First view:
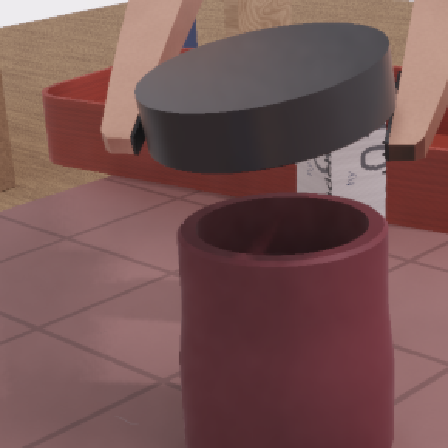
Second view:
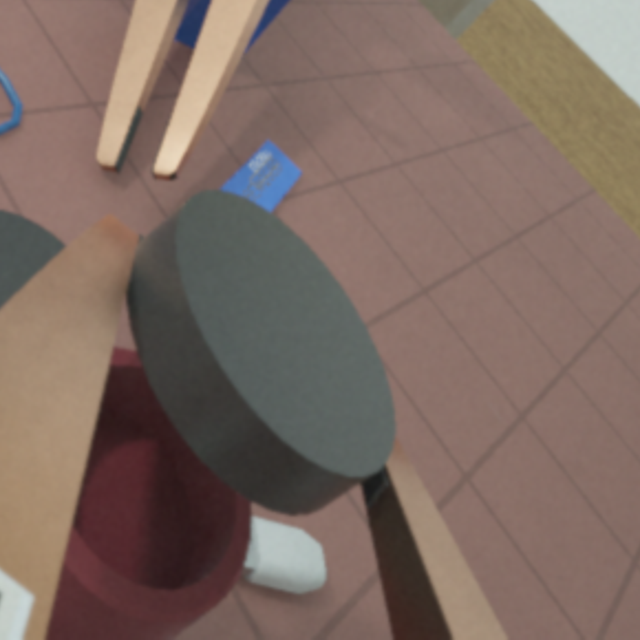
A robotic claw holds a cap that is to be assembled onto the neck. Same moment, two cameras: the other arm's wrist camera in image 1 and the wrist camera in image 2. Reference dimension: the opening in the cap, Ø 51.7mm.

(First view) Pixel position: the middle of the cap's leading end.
[271, 122]
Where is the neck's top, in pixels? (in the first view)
[282, 224]
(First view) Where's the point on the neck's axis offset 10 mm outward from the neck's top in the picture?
[280, 183]
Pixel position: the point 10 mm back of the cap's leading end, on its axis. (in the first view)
[263, 78]
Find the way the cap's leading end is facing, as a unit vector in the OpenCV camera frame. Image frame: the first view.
[0.19, 0.85, 0.50]
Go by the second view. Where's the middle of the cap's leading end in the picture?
[238, 357]
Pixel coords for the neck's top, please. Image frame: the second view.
[147, 467]
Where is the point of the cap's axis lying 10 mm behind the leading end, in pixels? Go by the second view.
[276, 328]
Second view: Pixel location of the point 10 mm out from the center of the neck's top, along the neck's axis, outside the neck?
[177, 440]
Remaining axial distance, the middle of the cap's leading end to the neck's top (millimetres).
27 mm
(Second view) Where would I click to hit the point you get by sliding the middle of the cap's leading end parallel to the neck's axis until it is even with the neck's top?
[159, 432]
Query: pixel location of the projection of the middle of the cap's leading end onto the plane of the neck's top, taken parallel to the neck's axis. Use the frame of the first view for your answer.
[275, 236]
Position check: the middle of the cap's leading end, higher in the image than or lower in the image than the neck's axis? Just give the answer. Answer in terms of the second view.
Higher
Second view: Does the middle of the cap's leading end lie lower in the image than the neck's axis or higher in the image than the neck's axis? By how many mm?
3 mm higher
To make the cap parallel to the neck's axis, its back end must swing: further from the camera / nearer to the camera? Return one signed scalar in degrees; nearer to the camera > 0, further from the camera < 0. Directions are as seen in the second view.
9
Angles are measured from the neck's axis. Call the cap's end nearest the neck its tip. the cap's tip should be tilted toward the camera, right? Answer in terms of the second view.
no
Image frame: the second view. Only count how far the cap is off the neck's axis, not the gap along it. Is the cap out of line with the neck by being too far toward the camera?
No
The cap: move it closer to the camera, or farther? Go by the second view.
Closer
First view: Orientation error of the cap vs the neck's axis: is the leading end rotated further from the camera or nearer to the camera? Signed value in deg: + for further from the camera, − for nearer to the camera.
5
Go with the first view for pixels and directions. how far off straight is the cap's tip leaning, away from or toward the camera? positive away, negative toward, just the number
+5°
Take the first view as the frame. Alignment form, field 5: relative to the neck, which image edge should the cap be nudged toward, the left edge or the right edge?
Right edge
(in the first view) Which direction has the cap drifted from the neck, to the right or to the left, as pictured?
It has drifted to the left.
